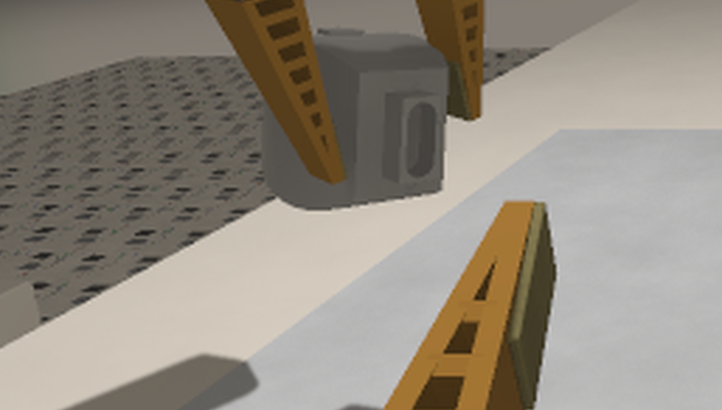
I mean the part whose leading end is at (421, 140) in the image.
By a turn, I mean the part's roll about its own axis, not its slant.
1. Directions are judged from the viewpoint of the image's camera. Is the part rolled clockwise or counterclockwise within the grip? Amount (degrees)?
Clockwise, 17.7°

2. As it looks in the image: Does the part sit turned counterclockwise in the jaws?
No
